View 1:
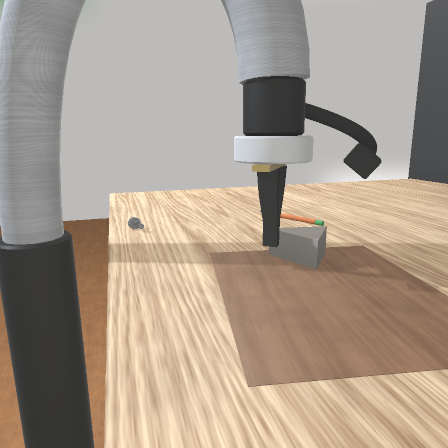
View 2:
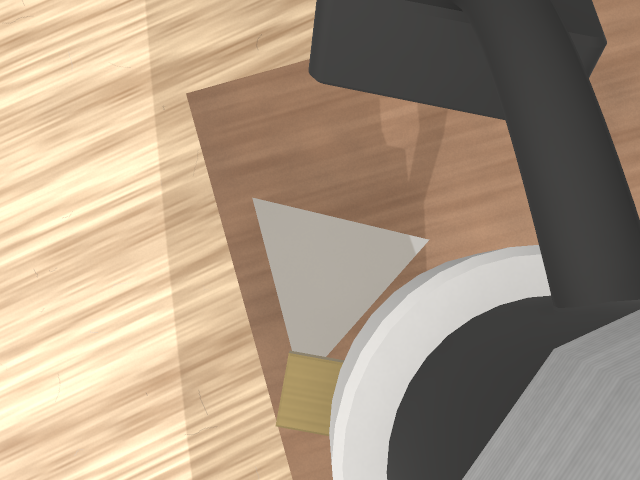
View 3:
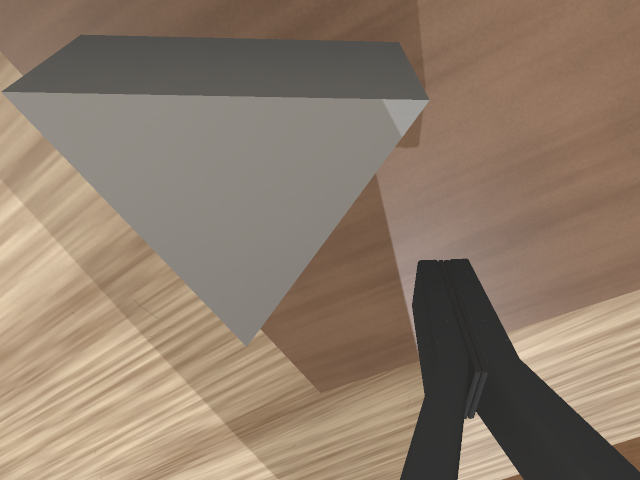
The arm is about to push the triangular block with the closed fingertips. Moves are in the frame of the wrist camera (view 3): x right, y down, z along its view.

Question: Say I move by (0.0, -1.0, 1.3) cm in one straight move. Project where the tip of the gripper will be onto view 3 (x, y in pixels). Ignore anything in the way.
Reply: (425, 241)

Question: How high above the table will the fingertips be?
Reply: 1.0 cm

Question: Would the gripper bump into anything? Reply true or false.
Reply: false

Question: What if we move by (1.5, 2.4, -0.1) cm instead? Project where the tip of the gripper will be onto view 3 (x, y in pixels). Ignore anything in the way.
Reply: (500, 382)

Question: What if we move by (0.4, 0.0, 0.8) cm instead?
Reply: (445, 281)

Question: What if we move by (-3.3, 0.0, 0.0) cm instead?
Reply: (302, 284)

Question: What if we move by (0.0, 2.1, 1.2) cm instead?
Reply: (427, 359)
